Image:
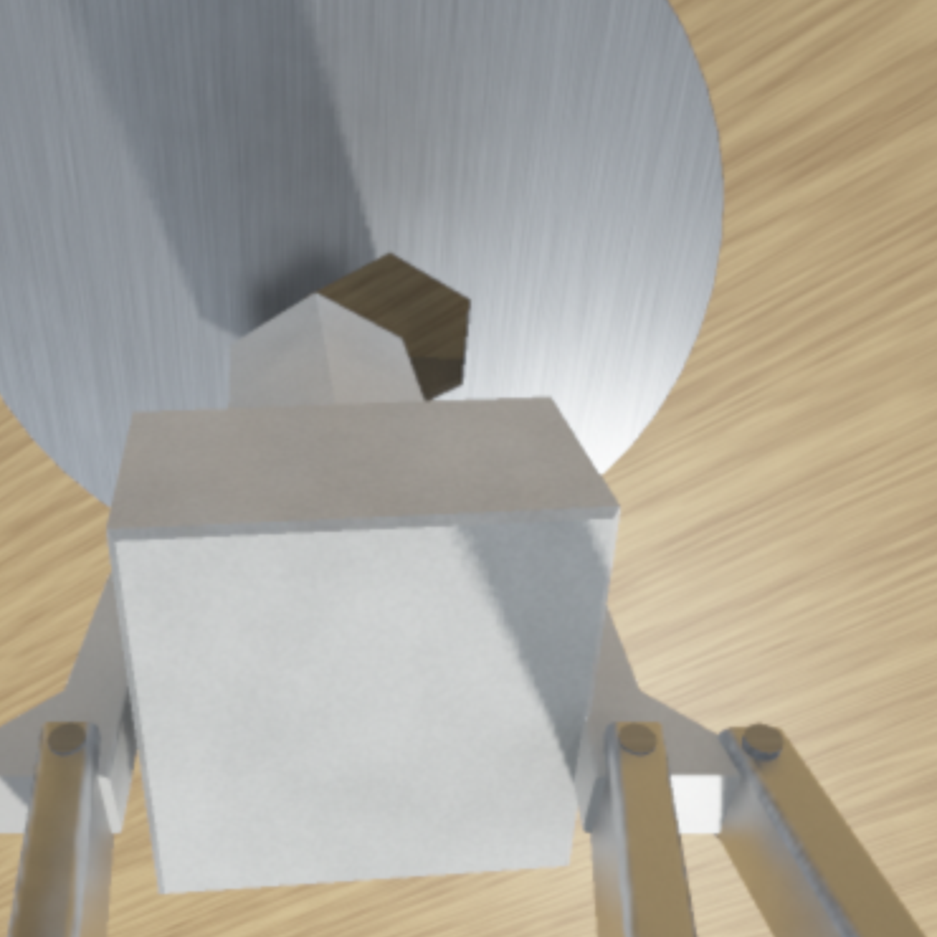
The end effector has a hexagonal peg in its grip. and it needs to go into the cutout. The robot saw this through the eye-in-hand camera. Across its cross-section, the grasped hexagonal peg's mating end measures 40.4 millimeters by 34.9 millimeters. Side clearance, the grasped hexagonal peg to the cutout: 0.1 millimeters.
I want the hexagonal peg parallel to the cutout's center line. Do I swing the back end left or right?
Left
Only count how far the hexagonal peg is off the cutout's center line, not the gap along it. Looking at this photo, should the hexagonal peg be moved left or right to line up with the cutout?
It should be moved right.
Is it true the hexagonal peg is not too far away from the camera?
No
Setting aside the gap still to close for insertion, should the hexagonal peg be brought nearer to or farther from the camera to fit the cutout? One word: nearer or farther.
nearer
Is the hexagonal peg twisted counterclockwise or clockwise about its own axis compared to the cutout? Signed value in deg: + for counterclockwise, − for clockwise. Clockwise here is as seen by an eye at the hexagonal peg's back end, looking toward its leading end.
+1
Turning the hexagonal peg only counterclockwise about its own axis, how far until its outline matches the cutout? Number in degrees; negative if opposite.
-1
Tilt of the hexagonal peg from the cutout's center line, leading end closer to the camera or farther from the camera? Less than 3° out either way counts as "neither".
Farther
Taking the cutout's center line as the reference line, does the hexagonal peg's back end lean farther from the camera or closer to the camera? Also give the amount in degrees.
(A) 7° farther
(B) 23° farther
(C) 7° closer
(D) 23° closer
C
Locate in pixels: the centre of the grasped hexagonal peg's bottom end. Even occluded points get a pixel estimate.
(317, 385)
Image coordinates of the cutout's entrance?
(386, 342)
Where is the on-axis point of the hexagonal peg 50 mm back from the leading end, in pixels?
(333, 495)
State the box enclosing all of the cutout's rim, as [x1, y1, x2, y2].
[305, 257, 470, 418]
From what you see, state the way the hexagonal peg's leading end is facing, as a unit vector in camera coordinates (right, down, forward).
[-0.08, -0.52, 0.85]
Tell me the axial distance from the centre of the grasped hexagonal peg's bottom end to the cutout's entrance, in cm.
1.3 cm
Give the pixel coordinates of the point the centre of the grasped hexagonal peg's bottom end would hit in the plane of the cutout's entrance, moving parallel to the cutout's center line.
(318, 357)
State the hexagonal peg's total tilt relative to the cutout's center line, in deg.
8°
